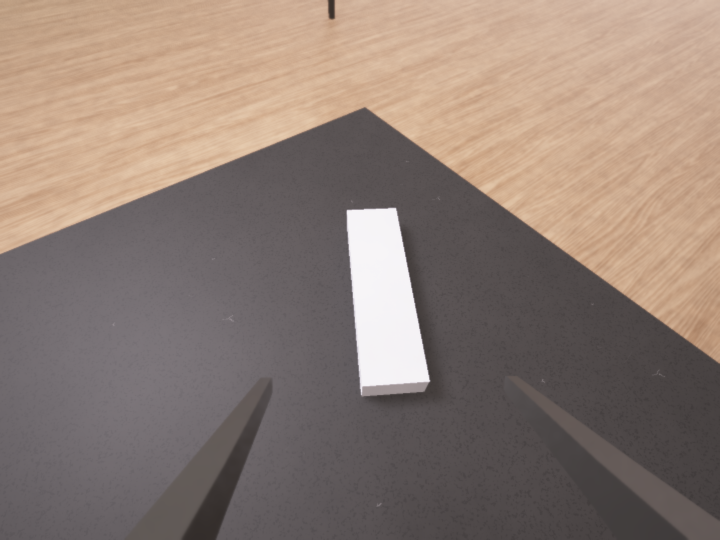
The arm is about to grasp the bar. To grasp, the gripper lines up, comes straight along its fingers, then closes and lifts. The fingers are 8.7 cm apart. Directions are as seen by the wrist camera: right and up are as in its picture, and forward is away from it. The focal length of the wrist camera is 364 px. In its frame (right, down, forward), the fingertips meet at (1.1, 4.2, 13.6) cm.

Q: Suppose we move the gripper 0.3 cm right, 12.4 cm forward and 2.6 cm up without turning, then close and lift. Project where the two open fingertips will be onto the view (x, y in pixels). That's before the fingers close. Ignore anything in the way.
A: (318, 293) and (439, 293)

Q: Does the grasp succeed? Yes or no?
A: Yes

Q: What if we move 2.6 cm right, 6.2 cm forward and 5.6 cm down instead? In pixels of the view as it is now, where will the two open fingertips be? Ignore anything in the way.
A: (347, 451) and (506, 449)

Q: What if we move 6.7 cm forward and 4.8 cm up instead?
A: (301, 260) and (457, 260)

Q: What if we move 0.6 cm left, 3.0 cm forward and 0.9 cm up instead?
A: (274, 343) and (465, 343)

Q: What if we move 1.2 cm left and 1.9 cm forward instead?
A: (256, 369) and (459, 368)
